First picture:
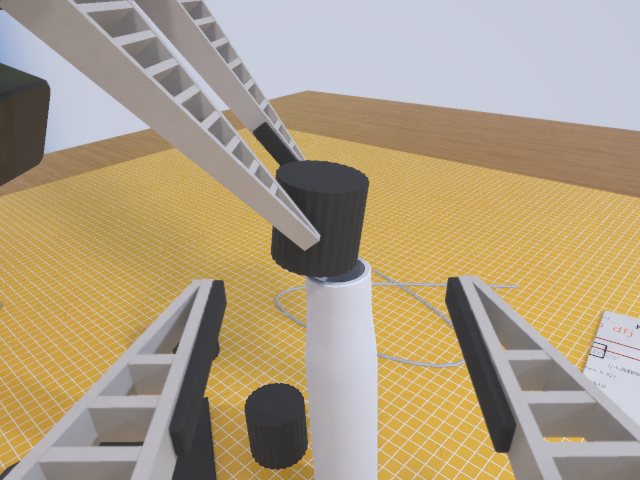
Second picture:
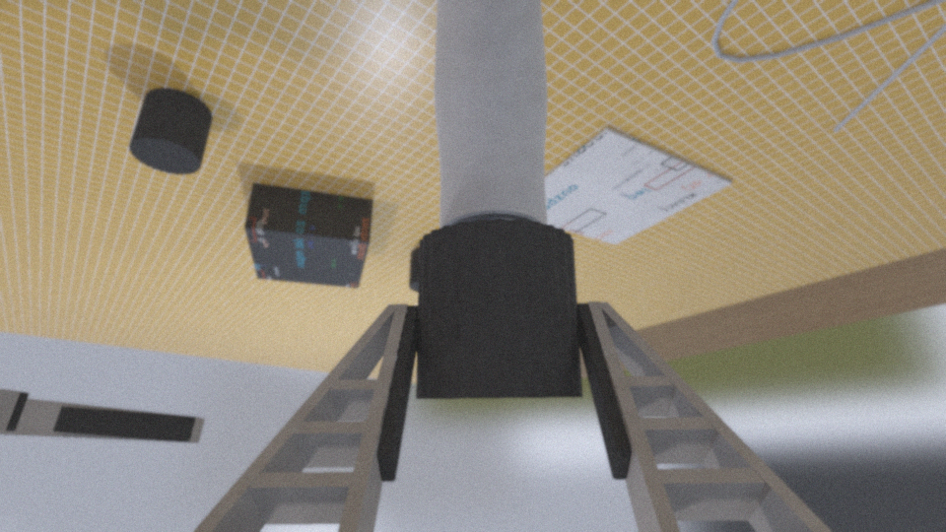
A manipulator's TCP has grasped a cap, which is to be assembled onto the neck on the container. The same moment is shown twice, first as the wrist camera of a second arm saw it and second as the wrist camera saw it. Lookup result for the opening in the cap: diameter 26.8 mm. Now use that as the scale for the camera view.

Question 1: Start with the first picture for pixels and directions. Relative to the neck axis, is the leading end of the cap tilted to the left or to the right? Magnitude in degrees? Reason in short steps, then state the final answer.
Leading end at [314, 255]
30 mm back along its center line: [322, 179]
If it were straight, that would be at [309, 179]
The difference has a component of 12.8 px to the right
At about 2.86 px/mm, that's 12.8 / 2.86 = 4.5 mm
Its back end leans asin(4.5 / 30) = 9° that way, so its leading end points to the left
=> Left, 9°
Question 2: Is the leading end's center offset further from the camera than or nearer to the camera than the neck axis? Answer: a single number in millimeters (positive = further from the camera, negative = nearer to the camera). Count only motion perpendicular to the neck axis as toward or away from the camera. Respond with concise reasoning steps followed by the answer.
The first picture: leading end at [314, 255], neck at [337, 268]
The second picture: leading end at [496, 244], neck at [493, 238]
Let g be the gap along the axis, d the offset away from the first picture's camera, and s the offset to the right in the first picture
s ≈ -8.6 mm
In the first picture it looks 5.4 mm out along the axis: 0.87 g + 0.5 d + 0.01 s = 5.4
In the second picture it looks 0.5 mm across the axis (right is positive): 1.0 d + 0.06 s = 0.5
Solving: g = 5.7 mm, d = 1.0 mm
=> 1.0
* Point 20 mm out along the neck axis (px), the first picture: [335, 220]
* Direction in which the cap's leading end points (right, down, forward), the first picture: [-0.10, 0.89, 0.45]
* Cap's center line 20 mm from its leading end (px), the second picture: [497, 339]
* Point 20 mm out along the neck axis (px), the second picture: [495, 321]
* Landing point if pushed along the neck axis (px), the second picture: [495, 221]
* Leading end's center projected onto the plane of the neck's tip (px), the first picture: [315, 268]
